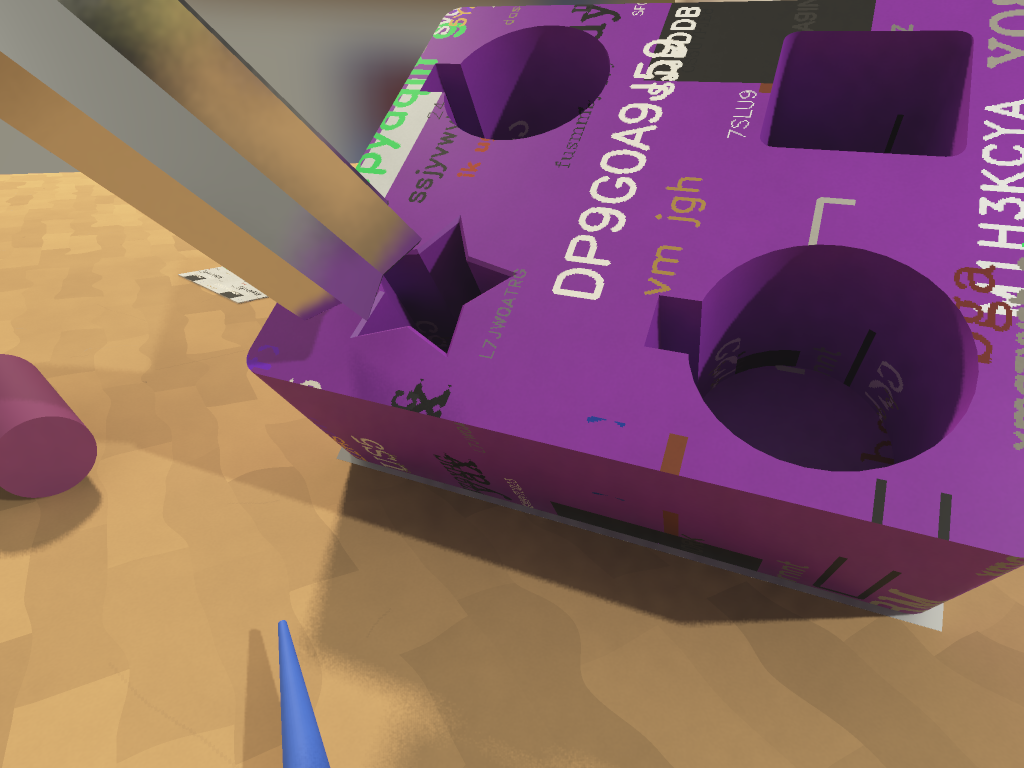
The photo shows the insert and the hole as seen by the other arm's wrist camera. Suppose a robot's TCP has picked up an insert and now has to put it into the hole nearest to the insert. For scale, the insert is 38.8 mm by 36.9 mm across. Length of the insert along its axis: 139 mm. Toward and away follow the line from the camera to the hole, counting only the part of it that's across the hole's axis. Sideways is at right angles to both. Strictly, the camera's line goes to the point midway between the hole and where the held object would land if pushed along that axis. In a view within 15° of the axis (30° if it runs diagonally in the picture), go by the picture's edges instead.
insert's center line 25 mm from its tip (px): (285, 204)
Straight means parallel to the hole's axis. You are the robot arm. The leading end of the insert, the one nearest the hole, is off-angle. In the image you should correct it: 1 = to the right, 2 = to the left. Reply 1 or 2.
2
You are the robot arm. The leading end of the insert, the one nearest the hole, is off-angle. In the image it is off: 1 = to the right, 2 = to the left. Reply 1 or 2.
1
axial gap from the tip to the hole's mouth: 12.5 mm
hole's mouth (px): (427, 284)
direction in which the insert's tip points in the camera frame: [0.50, 0.42, 0.75]
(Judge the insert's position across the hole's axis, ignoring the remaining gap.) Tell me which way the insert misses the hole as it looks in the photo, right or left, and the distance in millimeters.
Left, 12.2 millimeters
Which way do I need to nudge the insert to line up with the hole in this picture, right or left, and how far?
Right, 12.2 mm
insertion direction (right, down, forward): [0.23, 0.47, 0.86]
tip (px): (361, 266)
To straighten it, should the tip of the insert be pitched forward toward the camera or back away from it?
The tip should be pitched back away from the camera.
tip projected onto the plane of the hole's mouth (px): (381, 295)
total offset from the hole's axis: 13.3 mm
